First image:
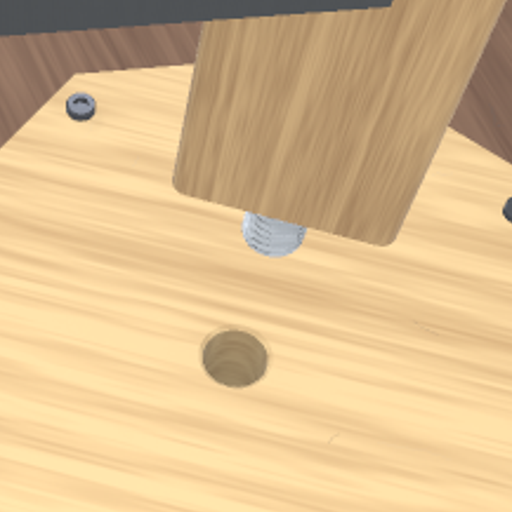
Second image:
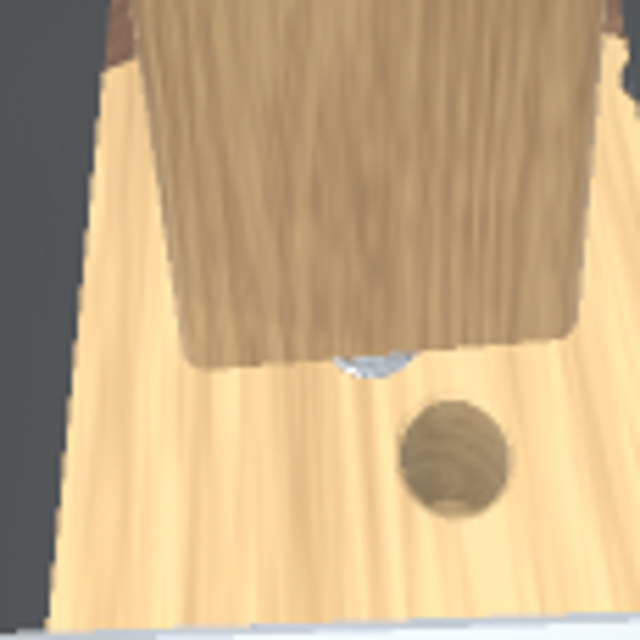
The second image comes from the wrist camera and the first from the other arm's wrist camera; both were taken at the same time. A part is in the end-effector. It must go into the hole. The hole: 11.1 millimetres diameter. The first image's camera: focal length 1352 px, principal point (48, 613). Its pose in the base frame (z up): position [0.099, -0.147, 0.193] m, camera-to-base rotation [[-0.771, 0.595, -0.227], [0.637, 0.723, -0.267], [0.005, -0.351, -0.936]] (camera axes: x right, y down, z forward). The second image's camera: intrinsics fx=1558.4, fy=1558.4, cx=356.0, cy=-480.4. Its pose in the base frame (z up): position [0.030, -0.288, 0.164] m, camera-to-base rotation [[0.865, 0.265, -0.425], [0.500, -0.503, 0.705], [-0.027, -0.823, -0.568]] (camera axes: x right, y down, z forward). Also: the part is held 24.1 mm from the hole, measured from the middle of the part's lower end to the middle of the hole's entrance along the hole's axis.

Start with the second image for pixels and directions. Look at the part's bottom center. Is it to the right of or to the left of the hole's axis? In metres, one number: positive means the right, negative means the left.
-0.0079

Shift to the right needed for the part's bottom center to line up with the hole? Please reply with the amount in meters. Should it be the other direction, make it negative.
0.0079

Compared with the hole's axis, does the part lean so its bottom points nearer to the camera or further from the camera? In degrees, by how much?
2.0 degrees nearer

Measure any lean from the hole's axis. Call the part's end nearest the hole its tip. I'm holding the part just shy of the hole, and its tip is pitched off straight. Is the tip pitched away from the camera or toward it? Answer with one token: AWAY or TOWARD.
TOWARD
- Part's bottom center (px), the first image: (272, 231)
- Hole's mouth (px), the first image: (235, 356)
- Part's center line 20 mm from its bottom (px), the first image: (300, 145)
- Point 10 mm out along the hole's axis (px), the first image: (244, 323)
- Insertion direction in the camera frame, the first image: [-0.01, 0.35, 0.94]
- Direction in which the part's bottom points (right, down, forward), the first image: [-0.04, 0.34, 0.94]
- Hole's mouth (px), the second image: (455, 453)
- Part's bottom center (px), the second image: (372, 328)
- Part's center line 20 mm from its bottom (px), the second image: (368, 198)
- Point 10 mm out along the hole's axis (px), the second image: (456, 403)
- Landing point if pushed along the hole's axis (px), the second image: (377, 453)
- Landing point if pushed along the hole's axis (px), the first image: (250, 318)
